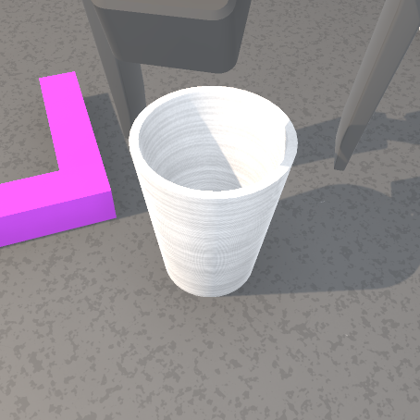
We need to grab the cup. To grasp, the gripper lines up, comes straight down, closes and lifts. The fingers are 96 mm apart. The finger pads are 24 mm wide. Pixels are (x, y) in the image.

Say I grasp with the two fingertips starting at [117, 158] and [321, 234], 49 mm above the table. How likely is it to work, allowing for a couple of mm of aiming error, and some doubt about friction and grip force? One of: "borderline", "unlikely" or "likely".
likely
